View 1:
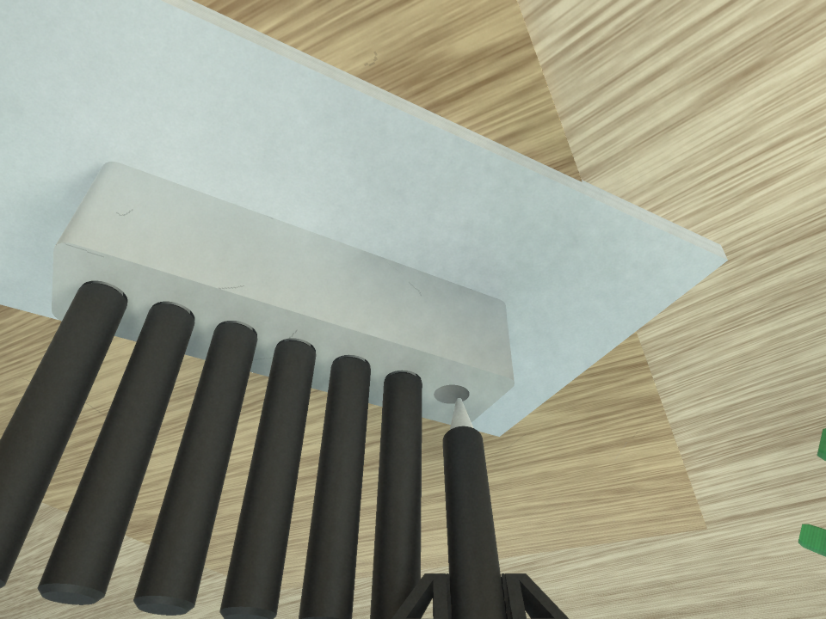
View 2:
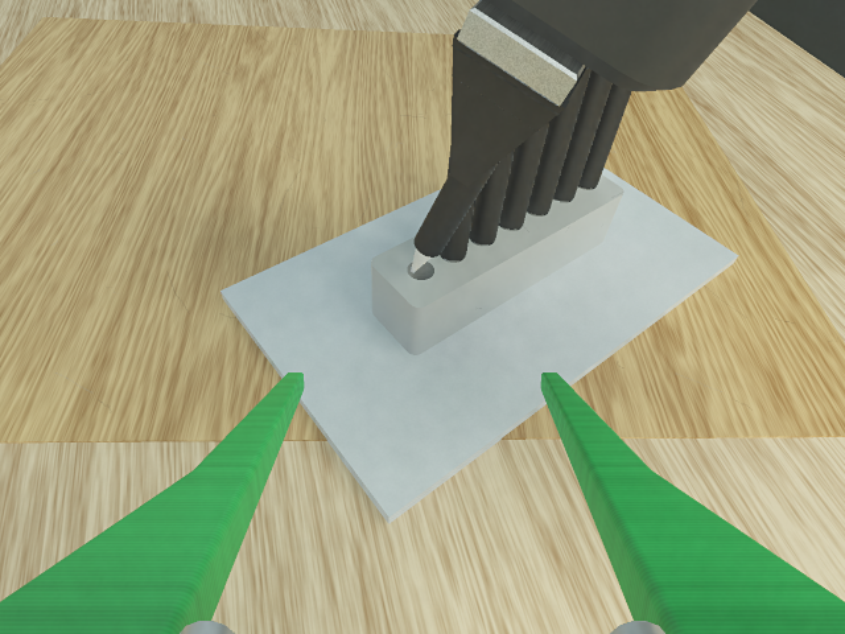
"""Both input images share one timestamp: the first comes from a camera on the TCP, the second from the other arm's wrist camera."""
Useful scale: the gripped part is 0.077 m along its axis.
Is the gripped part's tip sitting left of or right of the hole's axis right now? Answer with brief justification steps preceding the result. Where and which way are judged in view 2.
Tip at (412, 271), hole at (420, 270)
Gap along the axis ≈ 0.4 mm
Pushed straight in, it lands at (412, 271)
Its miss has a component of 8.0 px left
Scale that way ≈ 2.76 px/mm
Offset = 8.0 / 2.76 = 2.9 mm
=> left
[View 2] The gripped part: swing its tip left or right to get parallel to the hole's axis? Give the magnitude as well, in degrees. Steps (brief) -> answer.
Tip at (412, 271)
30 mm back along its center line: (443, 219)
If it were straight, that would be at (417, 205)
The difference has a component of 27.1 px right
At about 3.14 px/mm, that's 27.1 / 3.14 = 8.6 mm
Its tail end leans asin(8.6 / 30) = 17° that way, so its tip points left
=> 17 deg right
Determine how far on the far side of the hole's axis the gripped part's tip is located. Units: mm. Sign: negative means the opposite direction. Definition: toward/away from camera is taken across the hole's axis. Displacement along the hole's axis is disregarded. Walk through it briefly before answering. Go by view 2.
View 2: tip at (412, 271), hole at (420, 270)
View 1: tip at (458, 399), hole at (451, 394)
Let g be the gap along the axis, d the offset away from view 2's camera, and s the offset to the right in view 2
s ≈ -2.9 mm
In view 2 it looks -0.6 mm out along the axis: 0.7 g + 0.72 d + 0.01 s = -0.6
In view 1 it looks 2.0 mm across the axis (right is positive): -0.95 d - 0.32 s = 2.0
Solving: g = 0.3 mm, d = -1.1 mm
=> -1.1
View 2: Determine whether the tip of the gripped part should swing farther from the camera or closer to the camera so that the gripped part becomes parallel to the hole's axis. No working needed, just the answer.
closer
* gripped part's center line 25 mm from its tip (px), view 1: (464, 466)
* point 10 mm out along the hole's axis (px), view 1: (452, 426)
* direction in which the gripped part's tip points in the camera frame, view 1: [0.00, -0.52, 0.85]
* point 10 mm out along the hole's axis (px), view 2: (422, 250)
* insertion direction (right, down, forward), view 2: [-0.06, 0.63, 0.77]
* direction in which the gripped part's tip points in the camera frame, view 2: [-0.34, 0.48, 0.81]
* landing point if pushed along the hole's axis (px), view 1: (458, 398)
